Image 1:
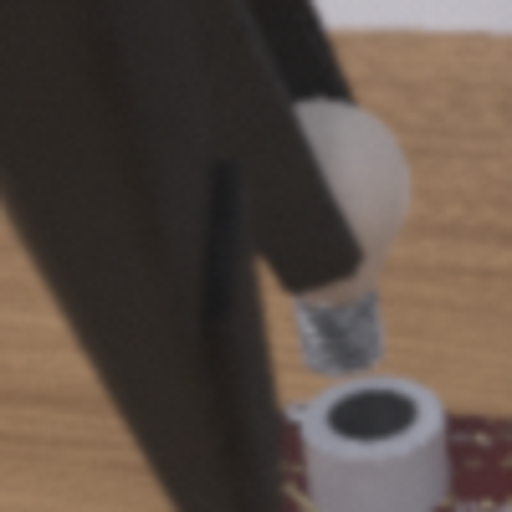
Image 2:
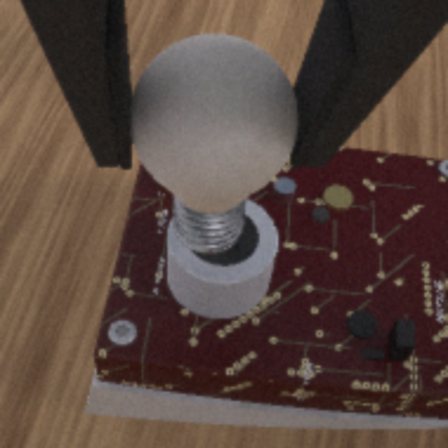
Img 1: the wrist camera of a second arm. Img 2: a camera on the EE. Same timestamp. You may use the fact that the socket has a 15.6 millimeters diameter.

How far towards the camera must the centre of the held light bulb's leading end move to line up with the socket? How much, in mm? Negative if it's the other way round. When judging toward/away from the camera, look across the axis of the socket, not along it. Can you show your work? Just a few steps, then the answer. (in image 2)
Image 2: leading end at (208, 226), socket at (222, 235)
Image 1: leading end at (344, 357), socket at (372, 414)
Let g be the gap along the axis, d the offset away from image 2's camera, and s the offset to the right in image 2
s ≈ -3.2 mm
In image 2 it looks 1.5 mm out along the axis: 0.59 g + 0.81 d + 0.01 s = 1.5
In image 1 it looks 9.9 mm out along the axis: 0.82 g - 0.14 d - 0.55 s = 9.9
Solving: g = 9.1 mm, d = -4.7 mm
Final answer: -4.7
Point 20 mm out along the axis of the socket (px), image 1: (362, 311)
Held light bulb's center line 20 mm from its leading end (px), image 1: (329, 250)
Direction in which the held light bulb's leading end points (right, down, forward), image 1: [0.09, 0.77, 0.63]
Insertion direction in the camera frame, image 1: [0.07, 0.76, 0.65]
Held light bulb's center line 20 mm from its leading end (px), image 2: (211, 160)
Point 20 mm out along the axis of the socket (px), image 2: (229, 173)
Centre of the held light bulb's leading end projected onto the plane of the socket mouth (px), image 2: (206, 252)
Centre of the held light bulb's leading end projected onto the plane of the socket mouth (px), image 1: (349, 402)
